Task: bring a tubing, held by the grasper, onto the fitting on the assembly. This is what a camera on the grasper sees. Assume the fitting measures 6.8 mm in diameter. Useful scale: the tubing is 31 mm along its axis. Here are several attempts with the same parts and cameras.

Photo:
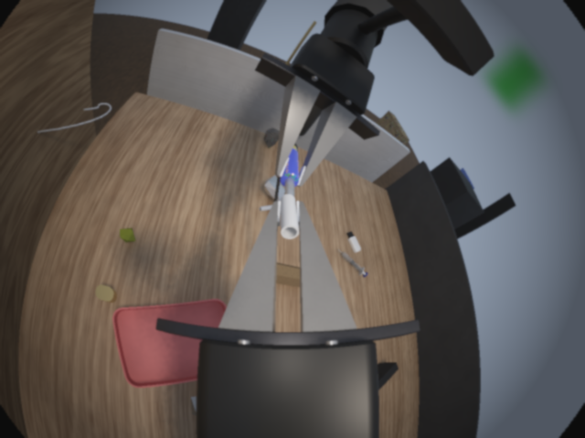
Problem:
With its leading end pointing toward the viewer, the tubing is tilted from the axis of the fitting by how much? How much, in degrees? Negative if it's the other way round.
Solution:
-11
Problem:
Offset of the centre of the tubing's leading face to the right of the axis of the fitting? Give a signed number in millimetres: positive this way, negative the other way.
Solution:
-1.1
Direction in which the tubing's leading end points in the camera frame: [-0.05, -0.61, 0.79]

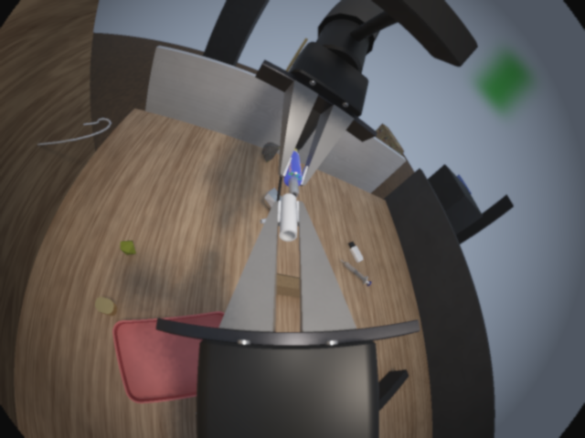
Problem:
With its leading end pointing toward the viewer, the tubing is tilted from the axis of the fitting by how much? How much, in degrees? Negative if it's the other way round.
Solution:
0
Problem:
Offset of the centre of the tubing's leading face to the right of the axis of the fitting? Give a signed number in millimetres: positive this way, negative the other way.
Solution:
-3.7
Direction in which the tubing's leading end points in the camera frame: [-0.01, -0.68, 0.73]

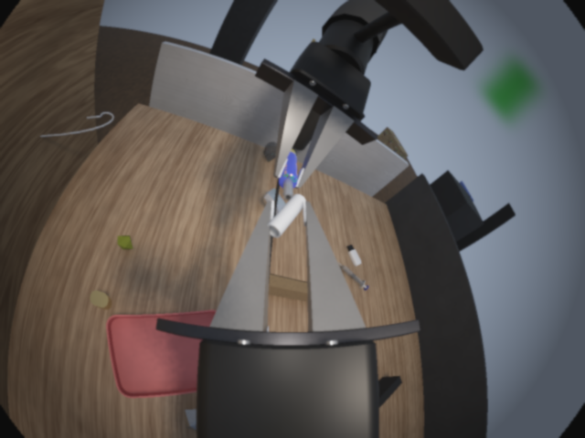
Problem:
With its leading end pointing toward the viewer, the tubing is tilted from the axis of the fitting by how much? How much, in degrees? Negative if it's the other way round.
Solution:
-1
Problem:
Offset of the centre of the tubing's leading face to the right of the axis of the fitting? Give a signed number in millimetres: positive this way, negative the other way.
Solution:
7.3
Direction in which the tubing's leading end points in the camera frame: [0.49, -0.60, 0.64]

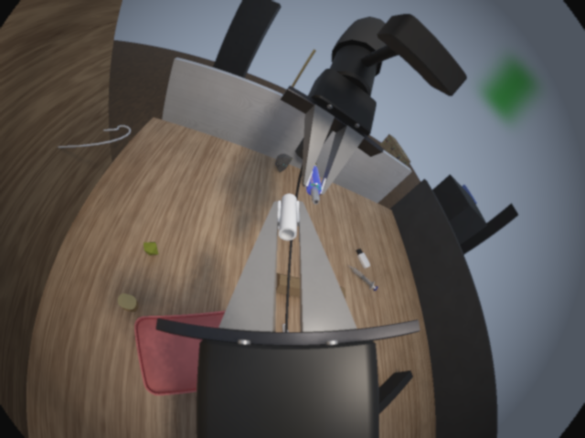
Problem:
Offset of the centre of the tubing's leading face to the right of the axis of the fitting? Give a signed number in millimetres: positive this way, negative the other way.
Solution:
-18.8
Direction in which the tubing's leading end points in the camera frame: [0.02, -0.65, 0.76]

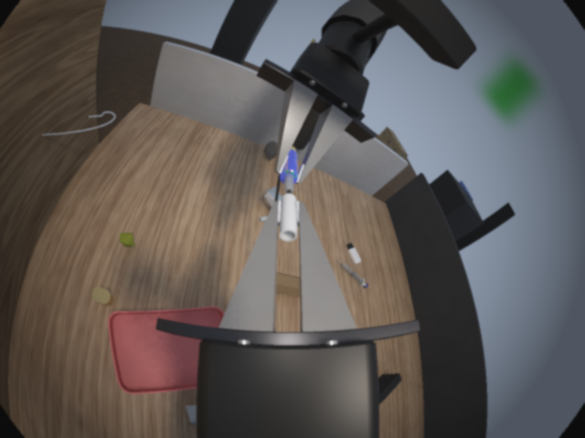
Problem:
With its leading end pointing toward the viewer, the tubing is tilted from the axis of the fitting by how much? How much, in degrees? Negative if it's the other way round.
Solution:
0
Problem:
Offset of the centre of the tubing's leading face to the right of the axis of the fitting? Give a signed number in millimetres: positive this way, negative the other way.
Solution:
0.0
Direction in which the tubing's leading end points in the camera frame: [-0.01, -0.68, 0.73]

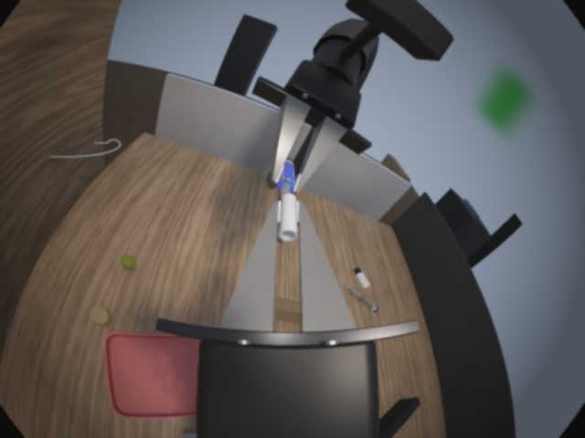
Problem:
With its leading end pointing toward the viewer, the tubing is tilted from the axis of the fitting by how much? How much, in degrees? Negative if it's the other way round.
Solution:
9
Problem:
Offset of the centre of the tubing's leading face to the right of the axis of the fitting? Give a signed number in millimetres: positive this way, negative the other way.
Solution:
2.4
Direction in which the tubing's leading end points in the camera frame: [-0.01, -0.68, 0.73]

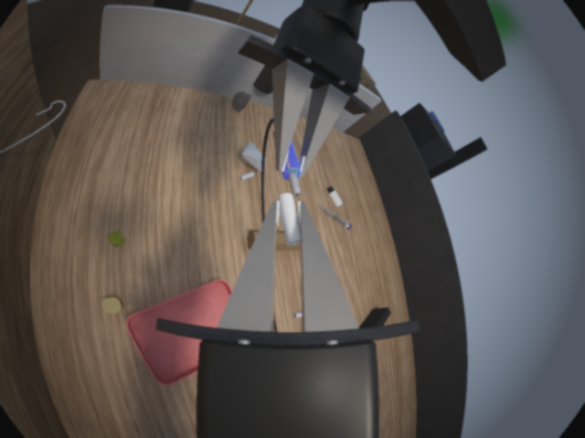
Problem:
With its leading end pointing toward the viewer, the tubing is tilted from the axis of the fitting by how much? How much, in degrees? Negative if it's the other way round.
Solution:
3
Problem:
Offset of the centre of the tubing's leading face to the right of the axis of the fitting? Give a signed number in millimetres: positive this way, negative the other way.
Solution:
-7.7
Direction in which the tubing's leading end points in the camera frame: [-0.20, -0.89, 0.42]

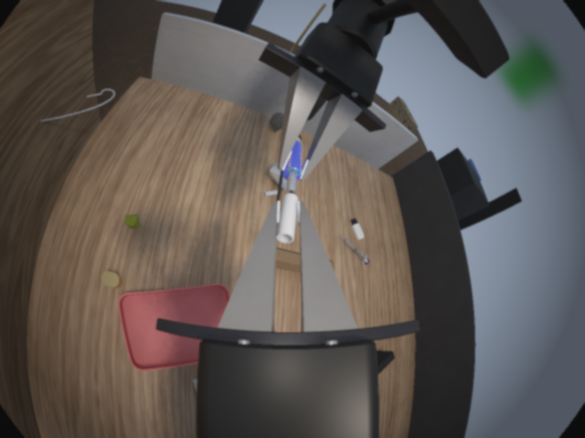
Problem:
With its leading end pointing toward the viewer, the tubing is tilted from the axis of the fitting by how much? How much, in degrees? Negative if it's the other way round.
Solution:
-4
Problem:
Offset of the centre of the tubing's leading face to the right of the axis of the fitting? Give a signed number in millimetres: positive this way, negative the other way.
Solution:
-0.1
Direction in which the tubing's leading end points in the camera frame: [0.09, -0.75, 0.65]
